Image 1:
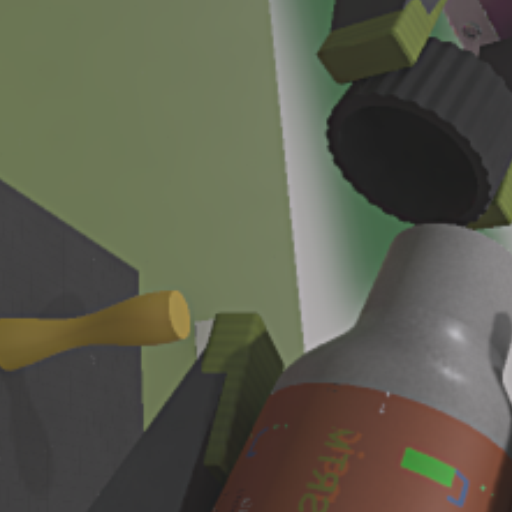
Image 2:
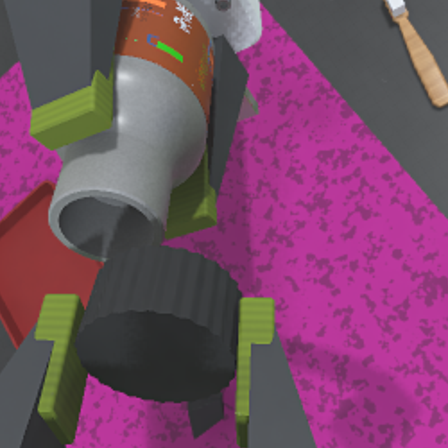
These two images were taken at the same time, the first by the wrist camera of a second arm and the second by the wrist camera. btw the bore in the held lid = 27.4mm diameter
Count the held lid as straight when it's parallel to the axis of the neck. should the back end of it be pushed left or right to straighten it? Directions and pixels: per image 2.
right
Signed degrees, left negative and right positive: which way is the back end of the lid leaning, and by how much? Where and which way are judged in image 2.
-4°
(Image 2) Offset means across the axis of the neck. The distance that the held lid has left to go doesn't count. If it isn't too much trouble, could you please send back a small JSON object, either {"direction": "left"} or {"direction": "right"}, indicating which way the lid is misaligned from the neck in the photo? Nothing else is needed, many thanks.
{"direction": "right"}
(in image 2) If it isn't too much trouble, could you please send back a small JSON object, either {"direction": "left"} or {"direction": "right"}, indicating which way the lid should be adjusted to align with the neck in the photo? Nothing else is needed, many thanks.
{"direction": "left"}
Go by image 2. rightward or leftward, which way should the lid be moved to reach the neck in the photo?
leftward
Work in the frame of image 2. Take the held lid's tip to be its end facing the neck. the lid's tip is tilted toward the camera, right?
no
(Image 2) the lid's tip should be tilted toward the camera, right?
yes
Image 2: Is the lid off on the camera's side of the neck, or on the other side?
the other side
